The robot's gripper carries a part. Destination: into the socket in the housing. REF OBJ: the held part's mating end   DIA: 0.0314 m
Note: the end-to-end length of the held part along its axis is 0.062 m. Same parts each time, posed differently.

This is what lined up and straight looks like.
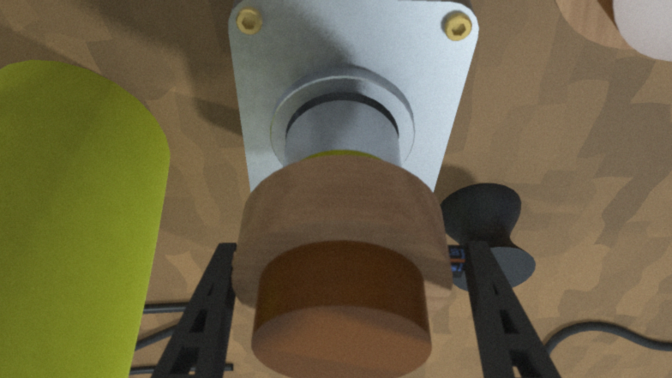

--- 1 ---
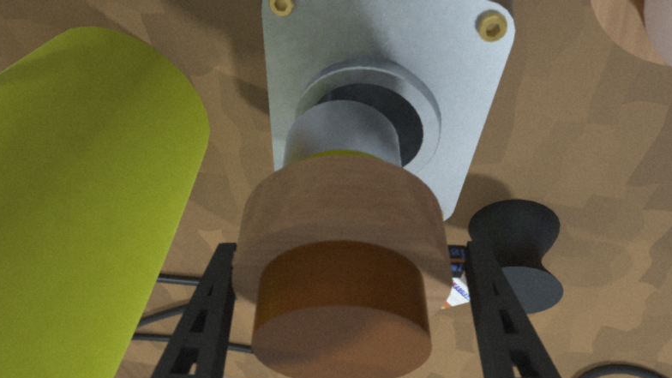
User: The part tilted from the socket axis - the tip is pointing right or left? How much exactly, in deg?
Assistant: left, 10 degrees

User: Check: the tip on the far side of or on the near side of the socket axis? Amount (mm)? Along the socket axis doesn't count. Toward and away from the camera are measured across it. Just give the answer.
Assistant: far side, 3 mm

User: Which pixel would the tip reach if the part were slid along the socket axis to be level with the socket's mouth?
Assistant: (344,136)

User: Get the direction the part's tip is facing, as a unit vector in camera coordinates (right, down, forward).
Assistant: [0.03, -0.78, 0.63]

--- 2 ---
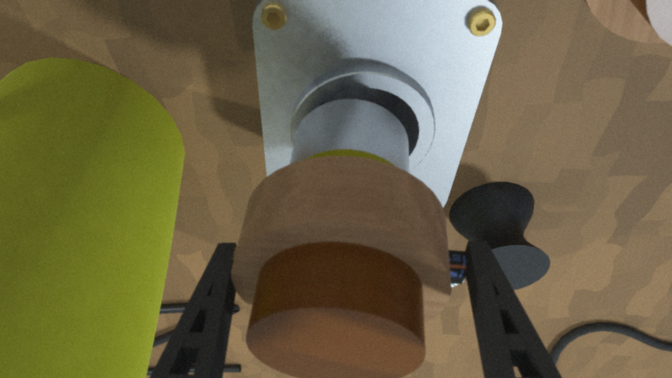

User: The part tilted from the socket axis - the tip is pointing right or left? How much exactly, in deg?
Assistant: right, 4 degrees

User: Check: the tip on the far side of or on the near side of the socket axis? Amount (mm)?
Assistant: near side, 1 mm

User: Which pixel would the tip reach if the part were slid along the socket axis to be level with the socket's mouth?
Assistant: (351,135)

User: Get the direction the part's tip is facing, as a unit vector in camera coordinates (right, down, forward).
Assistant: [0.10, -0.79, 0.61]

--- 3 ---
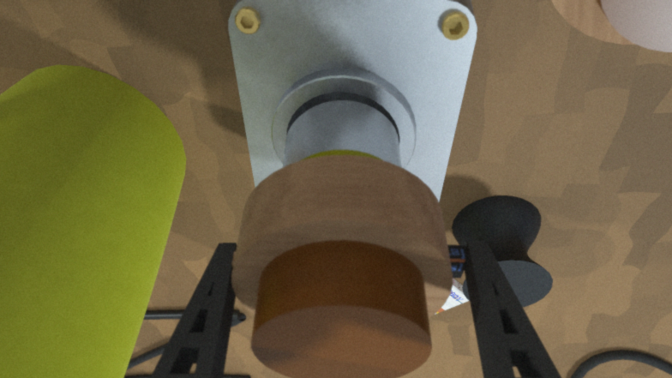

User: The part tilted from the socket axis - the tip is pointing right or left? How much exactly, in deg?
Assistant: left, 5 degrees

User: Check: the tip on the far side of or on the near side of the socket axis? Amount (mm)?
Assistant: 0 mm

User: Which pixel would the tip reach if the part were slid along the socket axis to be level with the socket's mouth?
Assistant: (342,141)

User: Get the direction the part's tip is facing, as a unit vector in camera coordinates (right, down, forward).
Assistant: [0.03, -0.78, 0.63]

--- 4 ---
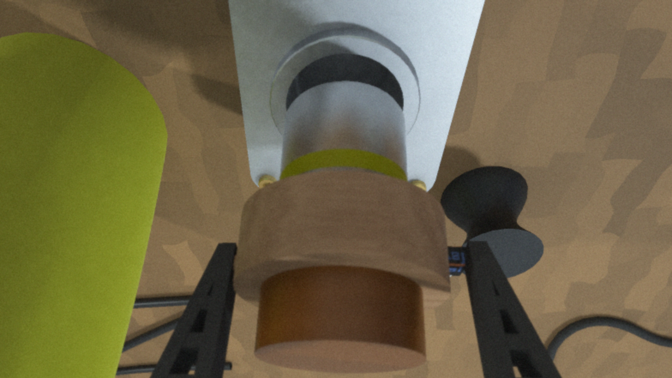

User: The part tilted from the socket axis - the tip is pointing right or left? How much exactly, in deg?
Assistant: right, 1 degree

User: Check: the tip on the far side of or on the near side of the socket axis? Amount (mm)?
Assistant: 0 mm

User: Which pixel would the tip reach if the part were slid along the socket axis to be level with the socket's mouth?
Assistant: (344,108)

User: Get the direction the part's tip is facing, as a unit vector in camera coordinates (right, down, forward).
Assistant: [0.04, -0.90, 0.43]

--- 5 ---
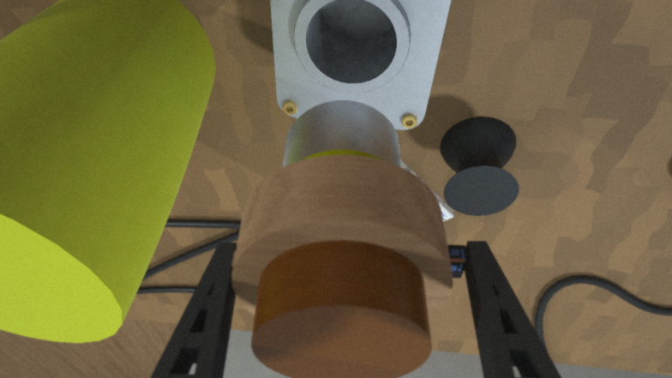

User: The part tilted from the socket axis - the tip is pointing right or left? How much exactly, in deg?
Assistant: left, 7 degrees

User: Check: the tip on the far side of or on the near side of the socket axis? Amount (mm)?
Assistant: near side, 1 mm

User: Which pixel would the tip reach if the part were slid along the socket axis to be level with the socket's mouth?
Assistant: (361,44)

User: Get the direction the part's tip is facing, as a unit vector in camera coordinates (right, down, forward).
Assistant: [0.03, -0.78, 0.63]

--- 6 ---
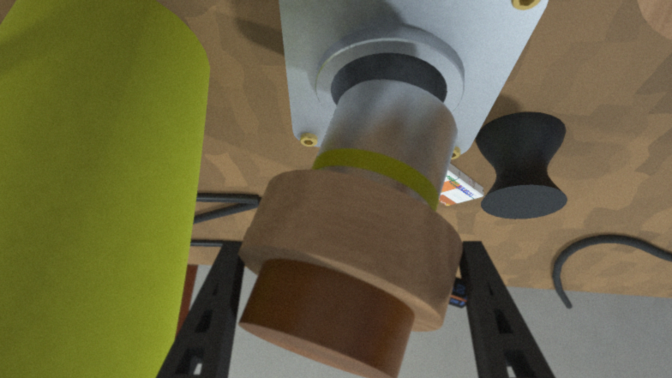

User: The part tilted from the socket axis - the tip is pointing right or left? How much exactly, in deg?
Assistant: right, 13 degrees

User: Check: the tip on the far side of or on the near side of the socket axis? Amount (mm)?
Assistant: near side, 6 mm

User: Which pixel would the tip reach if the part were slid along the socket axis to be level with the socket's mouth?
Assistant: (399,79)

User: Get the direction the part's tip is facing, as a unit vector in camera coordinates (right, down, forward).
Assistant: [0.34, -0.88, 0.32]

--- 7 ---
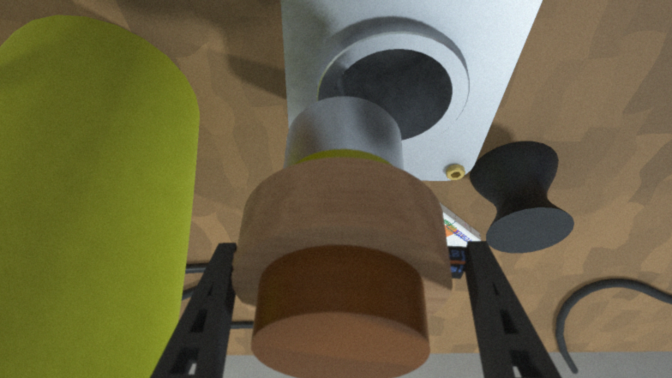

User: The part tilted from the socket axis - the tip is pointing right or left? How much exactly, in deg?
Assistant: right, 1 degree

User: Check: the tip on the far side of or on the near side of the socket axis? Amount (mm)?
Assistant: far side, 7 mm

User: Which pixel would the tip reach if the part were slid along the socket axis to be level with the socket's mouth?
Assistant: (343,122)

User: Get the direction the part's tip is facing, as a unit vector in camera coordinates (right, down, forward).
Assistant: [0.04, -0.80, 0.59]
